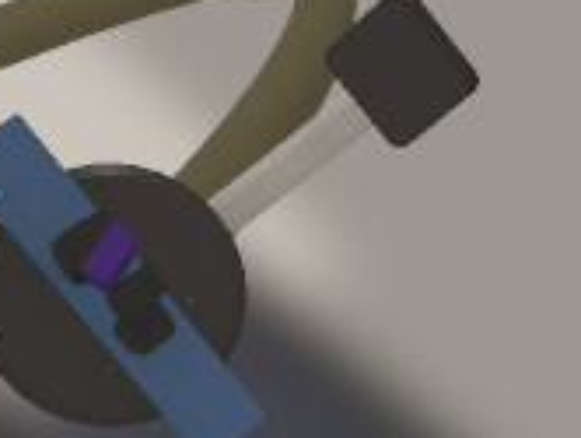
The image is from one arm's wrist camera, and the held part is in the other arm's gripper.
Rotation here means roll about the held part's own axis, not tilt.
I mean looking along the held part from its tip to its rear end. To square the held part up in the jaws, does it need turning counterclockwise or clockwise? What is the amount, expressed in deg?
18° clockwise
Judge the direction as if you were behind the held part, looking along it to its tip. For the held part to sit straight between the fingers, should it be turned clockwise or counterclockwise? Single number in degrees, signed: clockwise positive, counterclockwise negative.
-18
